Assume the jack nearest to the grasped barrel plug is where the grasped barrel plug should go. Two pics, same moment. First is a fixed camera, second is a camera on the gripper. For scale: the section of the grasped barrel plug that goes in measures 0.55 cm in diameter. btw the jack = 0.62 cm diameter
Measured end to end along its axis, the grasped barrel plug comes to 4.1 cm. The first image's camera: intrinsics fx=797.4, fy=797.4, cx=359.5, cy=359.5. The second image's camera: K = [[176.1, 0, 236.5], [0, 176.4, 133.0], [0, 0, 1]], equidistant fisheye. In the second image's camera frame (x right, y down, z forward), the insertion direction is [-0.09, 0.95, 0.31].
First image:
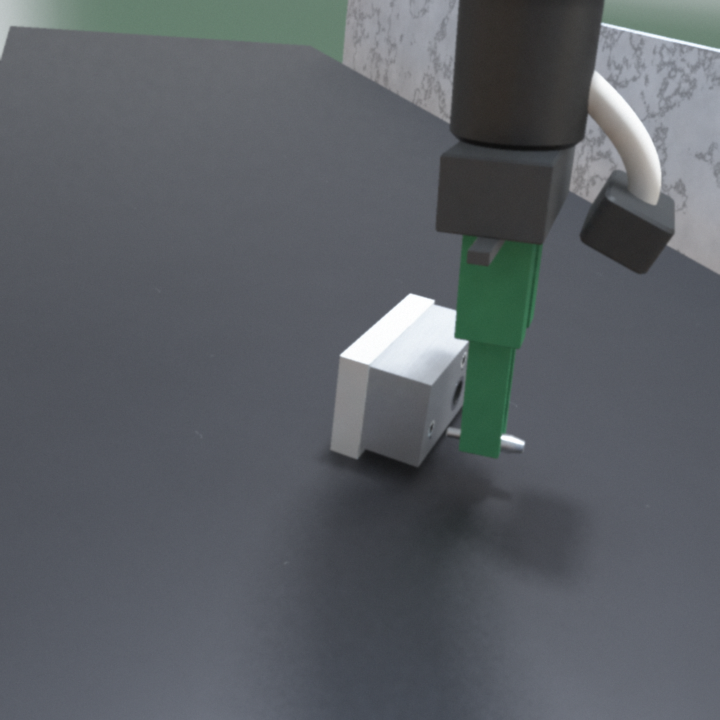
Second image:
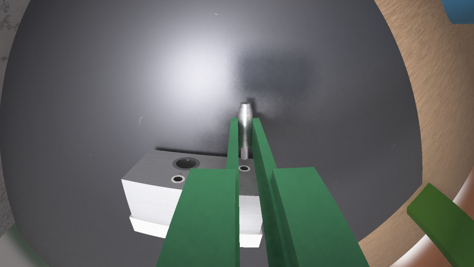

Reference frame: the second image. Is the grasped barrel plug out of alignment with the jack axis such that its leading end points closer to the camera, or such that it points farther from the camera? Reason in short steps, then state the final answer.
If it were straight, the grasped barrel plug would be seen about 64° from end-on
It's seen about 59° from end-on
Its rear end leans 64 - 59 = 5° closer to the camera, so its leading end points farther from the camera
So: Farther
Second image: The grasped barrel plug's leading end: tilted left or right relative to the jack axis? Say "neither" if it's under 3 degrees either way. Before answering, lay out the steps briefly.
Leading end at (244,158)
30 mm back along its center line: (245,119)
If it were straight, that would be at (248,118)
The difference has a component of 3.4 px left
At about 1.48 px/mm, that's 3.4 / 1.48 = 2.3 mm
Its rear end leans asin(2.3 / 30) = 4° that way, so its leading end points right
So: Right
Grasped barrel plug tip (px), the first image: (446,431)
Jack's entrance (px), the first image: (431,428)
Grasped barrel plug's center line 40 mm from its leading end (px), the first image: (521,446)
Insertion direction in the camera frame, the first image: [-0.90, -0.28, 0.33]
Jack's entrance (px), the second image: (244,168)
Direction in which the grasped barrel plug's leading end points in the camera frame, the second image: [0.00, 0.92, 0.39]
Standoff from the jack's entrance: 8.7 mm
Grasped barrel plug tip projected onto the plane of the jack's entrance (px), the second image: (243,168)
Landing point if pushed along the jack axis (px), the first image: (431,426)
